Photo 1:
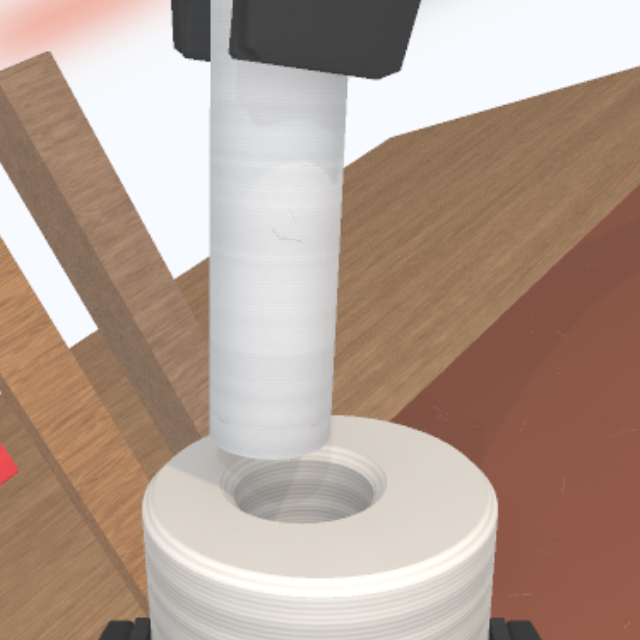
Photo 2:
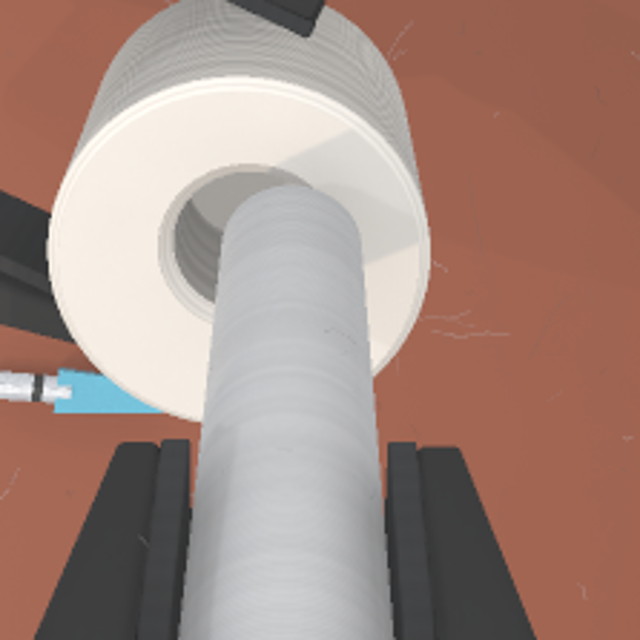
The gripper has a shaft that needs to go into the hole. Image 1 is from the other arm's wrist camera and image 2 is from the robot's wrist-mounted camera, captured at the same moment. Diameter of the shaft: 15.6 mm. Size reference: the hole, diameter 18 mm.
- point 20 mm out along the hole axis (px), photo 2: (243, 339)
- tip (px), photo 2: (291, 248)
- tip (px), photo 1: (270, 432)
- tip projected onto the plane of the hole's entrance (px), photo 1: (270, 467)
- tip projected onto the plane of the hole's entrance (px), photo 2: (291, 229)
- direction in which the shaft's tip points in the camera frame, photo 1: [-0.04, 0.95, 0.31]
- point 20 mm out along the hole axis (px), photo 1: (302, 330)

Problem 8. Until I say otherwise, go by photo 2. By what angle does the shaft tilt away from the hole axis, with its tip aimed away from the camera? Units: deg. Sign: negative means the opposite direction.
-2.6

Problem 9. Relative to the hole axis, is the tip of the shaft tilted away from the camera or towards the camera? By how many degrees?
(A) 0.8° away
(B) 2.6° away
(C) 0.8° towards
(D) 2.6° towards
D

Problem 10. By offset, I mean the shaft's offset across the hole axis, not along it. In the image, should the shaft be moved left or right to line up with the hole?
Left

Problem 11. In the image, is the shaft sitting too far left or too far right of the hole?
Right
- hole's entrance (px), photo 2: (249, 249)
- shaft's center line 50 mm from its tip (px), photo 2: (287, 568)
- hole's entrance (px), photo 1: (303, 479)
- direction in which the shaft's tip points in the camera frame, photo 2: [0.00, -0.29, 0.96]
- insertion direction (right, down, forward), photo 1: [0.00, 0.95, 0.32]
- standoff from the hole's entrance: 5 mm

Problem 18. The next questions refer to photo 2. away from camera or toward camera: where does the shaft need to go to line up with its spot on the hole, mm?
away from camera, 3 mm

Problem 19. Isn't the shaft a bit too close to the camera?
Yes

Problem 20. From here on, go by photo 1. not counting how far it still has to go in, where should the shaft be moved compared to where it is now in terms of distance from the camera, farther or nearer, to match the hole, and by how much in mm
nearer, 3 mm

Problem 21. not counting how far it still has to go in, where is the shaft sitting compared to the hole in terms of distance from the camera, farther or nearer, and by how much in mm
farther, 3 mm
